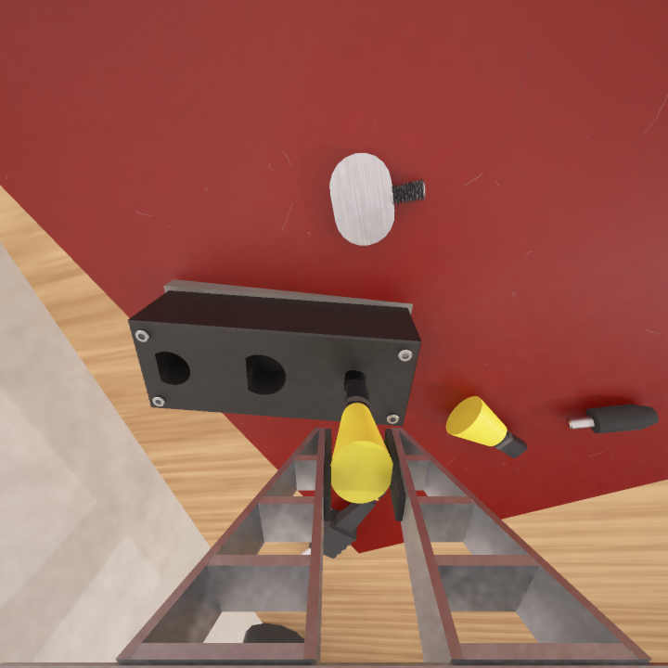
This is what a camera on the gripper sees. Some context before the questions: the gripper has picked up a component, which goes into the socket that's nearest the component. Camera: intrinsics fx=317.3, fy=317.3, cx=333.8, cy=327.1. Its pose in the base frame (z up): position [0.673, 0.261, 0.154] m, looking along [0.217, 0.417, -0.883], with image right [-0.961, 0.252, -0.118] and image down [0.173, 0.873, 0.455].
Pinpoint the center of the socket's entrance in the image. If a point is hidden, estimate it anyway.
[353, 382]
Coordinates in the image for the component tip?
[353, 390]
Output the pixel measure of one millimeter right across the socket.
2.5
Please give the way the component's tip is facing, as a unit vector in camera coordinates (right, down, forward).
[0.00, -0.45, 0.89]
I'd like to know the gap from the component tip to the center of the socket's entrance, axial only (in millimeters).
6.6
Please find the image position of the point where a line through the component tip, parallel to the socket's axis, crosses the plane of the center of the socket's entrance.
[353, 379]
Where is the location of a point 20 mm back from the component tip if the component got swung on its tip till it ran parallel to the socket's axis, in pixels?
[354, 429]
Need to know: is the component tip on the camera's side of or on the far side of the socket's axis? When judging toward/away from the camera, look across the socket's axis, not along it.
Camera's side
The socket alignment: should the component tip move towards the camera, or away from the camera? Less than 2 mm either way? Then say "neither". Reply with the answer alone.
neither
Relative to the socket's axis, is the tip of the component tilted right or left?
Left
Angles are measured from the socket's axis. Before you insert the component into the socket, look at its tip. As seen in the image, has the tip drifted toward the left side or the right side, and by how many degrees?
The left side, 2 degrees
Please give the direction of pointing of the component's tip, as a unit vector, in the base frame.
[0.12, -0.02, -0.99]
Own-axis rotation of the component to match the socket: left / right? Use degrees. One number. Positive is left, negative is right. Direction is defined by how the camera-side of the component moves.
-4
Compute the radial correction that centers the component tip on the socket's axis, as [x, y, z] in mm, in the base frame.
[0.5, 1.3, 0.0]
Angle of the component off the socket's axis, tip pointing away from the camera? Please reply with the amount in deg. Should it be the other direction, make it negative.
1
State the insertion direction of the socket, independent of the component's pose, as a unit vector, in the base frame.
[0.08, -0.02, -1.00]
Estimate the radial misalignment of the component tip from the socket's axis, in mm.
1.4
